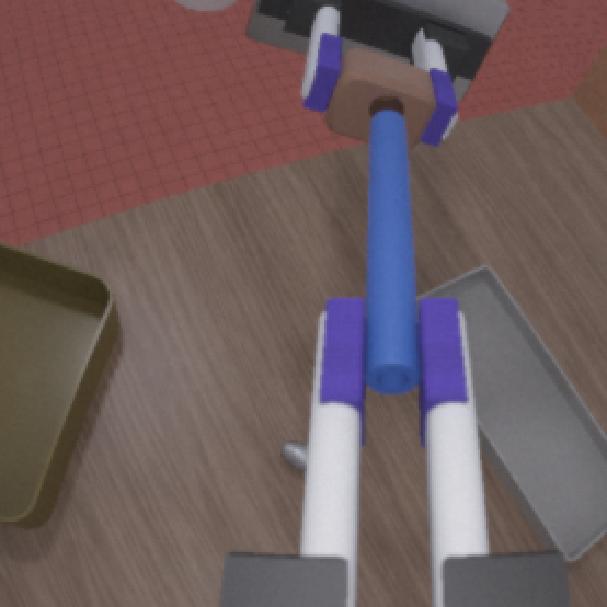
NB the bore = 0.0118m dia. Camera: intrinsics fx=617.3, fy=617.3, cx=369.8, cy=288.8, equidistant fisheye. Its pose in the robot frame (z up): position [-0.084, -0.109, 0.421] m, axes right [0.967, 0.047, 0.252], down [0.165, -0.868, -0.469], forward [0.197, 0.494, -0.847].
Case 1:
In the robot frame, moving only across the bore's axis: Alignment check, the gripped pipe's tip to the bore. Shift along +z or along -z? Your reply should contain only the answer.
+z

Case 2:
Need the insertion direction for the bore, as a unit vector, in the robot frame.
[0.00, 0.97, -0.22]

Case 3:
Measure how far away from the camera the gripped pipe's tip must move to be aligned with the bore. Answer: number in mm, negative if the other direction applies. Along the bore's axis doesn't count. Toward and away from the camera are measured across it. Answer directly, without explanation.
-1.6

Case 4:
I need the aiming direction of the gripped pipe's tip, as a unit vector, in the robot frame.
[0.03, 0.96, -0.26]

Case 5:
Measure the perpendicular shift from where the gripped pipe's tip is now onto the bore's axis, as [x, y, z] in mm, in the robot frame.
[-0.5, 0.3, 1.5]

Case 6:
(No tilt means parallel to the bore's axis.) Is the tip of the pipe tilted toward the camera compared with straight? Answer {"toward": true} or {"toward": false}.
{"toward": false}

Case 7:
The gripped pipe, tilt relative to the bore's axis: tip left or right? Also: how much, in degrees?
right, 1 degree

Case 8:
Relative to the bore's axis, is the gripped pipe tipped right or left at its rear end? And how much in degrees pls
left, 1 degree

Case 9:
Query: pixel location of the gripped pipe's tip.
[387, 125]

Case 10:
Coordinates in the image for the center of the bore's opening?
[386, 110]

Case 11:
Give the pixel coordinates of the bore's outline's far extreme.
[387, 125]

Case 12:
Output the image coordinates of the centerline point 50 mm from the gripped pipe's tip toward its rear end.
[389, 222]

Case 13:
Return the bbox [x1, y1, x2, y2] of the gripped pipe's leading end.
[370, 110, 405, 140]

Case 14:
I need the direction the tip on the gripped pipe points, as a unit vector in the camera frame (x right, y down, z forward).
[0.01, -0.71, 0.70]

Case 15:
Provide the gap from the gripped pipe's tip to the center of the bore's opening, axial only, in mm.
7.0 mm

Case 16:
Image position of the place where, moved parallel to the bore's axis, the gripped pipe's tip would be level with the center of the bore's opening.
[387, 114]

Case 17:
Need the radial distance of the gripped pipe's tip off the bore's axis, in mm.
1.6 mm
